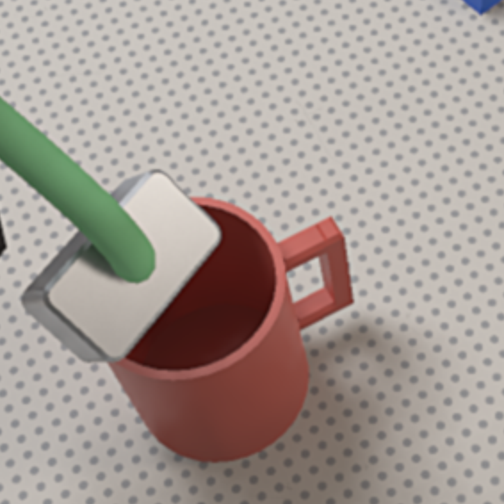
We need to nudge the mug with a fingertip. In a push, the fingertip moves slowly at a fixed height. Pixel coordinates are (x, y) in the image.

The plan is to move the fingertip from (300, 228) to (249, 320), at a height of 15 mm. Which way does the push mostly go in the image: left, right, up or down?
down

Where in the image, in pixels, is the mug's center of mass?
(219, 336)

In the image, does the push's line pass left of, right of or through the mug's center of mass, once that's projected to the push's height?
Through it

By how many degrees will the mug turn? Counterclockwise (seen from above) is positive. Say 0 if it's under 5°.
0
